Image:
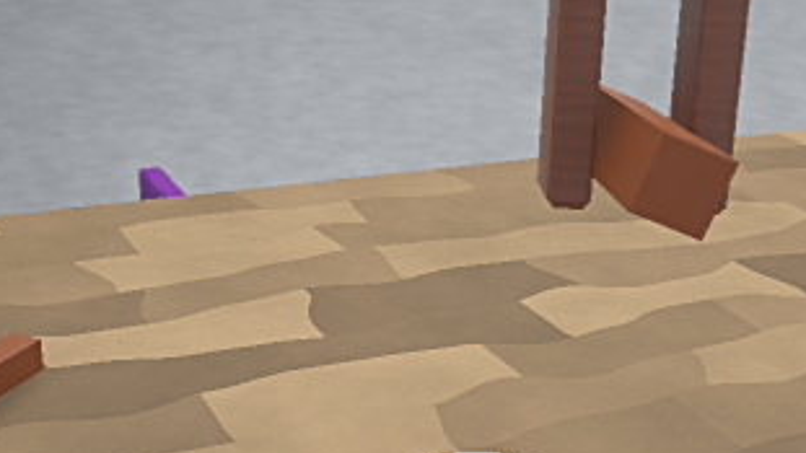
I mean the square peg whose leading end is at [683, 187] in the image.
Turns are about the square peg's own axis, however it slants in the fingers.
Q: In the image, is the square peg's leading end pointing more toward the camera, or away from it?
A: toward
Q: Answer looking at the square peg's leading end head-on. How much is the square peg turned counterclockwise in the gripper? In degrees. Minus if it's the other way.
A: -19.9
